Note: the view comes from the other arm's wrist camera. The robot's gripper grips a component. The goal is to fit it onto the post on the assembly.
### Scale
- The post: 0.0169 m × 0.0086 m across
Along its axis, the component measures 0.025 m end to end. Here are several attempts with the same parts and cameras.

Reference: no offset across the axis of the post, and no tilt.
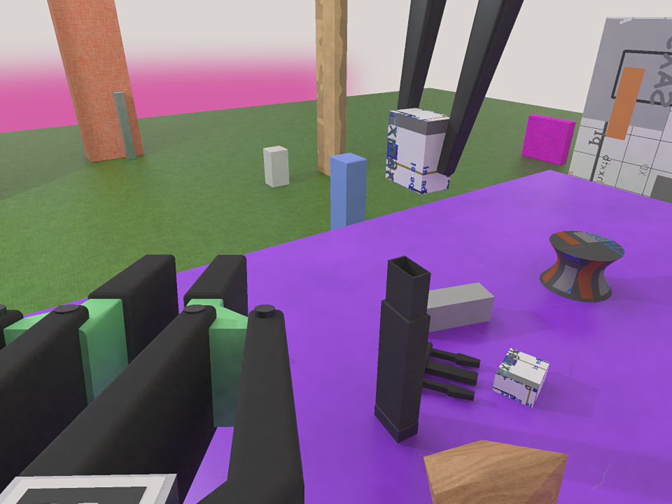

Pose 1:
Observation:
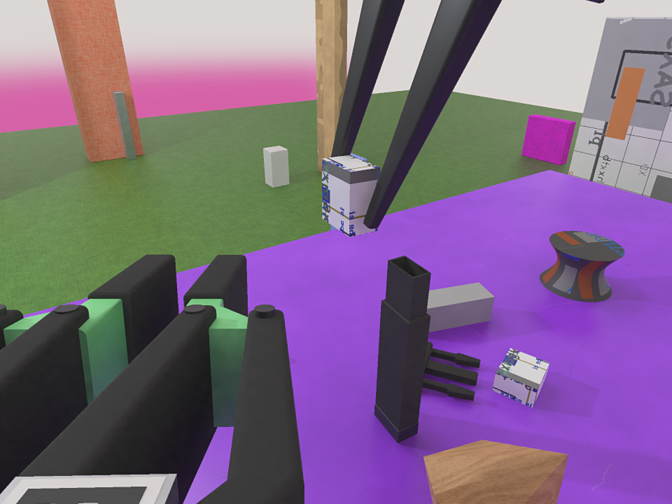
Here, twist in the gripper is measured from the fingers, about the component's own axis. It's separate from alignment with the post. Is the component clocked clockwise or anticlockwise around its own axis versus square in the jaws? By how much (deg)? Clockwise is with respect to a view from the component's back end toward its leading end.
0.1° clockwise

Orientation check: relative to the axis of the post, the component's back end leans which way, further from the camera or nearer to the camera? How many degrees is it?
1.8° further
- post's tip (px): (408, 266)
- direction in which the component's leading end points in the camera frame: [0.00, 0.90, 0.43]

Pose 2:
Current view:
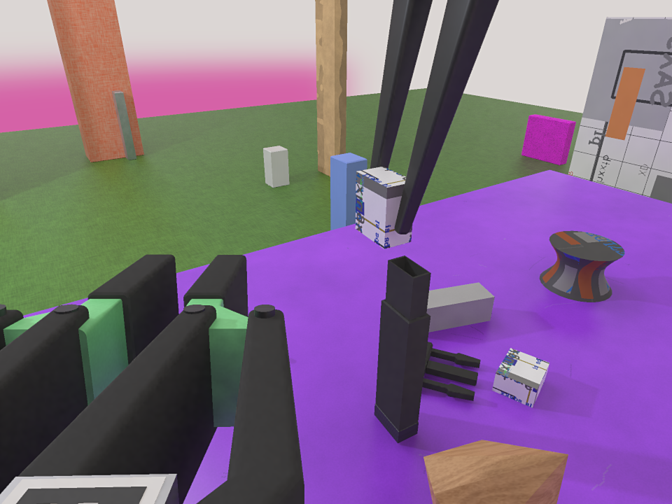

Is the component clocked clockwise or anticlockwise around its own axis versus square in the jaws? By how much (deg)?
8.9° anticlockwise

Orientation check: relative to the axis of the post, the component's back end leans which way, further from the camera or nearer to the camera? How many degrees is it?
0.7° nearer
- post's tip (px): (408, 266)
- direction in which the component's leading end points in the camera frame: [0.01, 0.88, 0.47]

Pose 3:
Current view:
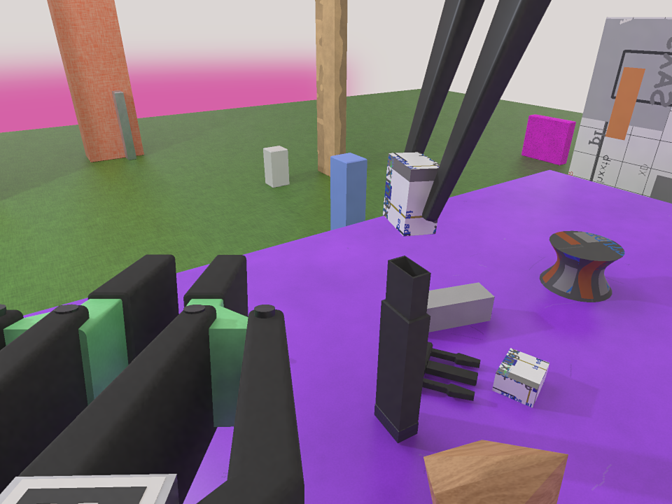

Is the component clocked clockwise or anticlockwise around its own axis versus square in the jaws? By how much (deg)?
0.0°

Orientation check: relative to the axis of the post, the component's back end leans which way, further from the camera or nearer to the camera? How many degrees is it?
1.2° further
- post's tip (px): (408, 266)
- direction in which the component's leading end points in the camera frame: [-0.04, 0.89, 0.45]

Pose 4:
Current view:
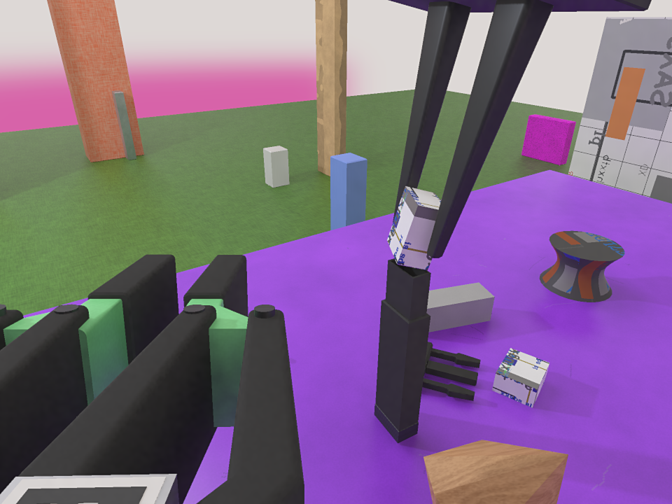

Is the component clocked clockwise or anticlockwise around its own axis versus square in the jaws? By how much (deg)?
15.3° clockwise

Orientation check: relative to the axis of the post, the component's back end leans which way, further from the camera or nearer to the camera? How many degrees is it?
4.2° further
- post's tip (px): (408, 266)
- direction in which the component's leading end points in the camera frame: [-0.25, 0.87, 0.42]

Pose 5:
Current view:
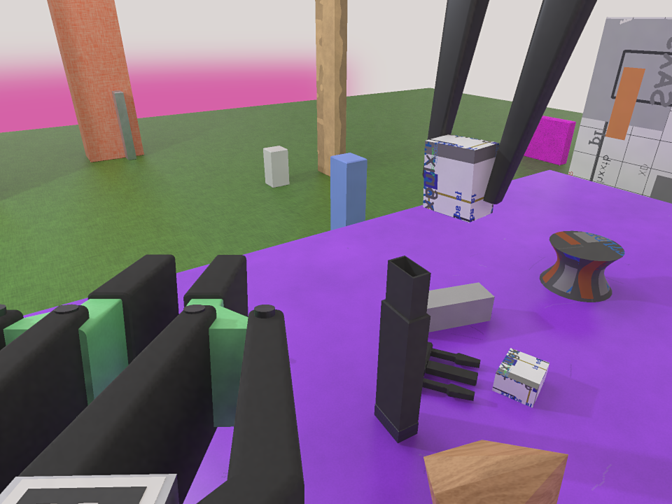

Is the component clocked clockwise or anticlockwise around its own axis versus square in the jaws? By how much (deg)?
1.2° clockwise

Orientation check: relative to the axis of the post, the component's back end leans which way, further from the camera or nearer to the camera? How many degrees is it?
0.3° further
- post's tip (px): (408, 266)
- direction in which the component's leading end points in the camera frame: [0.06, 0.90, 0.44]

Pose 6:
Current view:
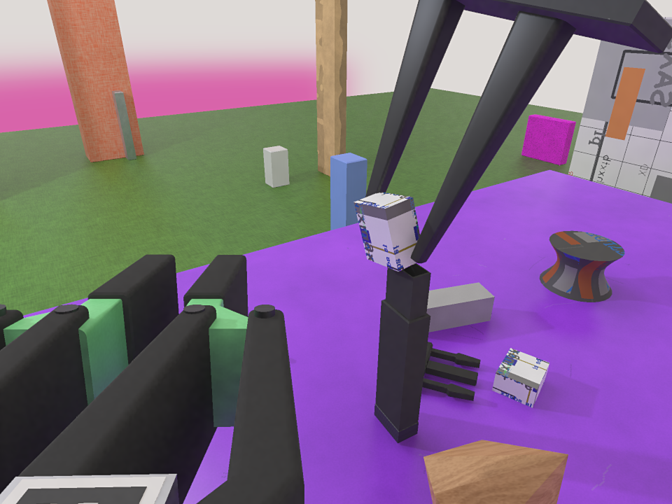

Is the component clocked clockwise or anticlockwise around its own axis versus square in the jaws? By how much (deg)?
0.9° clockwise

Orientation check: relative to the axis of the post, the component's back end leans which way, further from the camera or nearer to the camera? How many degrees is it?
4.0° further
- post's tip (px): (408, 266)
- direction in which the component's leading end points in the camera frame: [0.23, 0.91, 0.35]

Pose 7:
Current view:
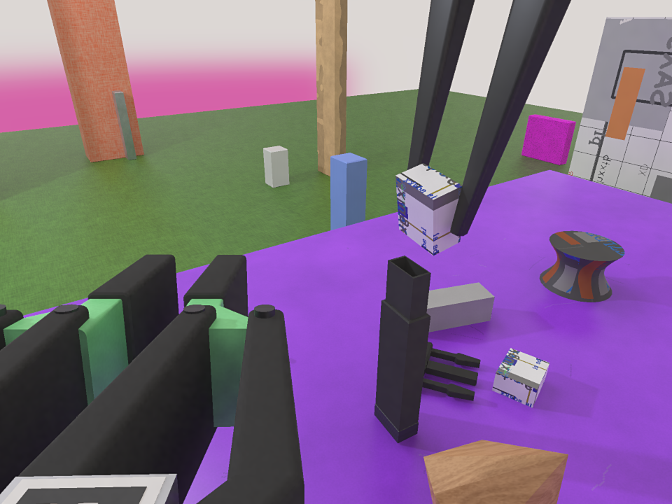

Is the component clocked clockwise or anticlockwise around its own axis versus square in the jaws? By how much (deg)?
0.8° clockwise

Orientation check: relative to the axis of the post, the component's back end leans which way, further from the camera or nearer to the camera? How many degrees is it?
13.8° nearer
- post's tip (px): (408, 266)
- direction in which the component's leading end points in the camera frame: [0.14, 0.76, 0.63]
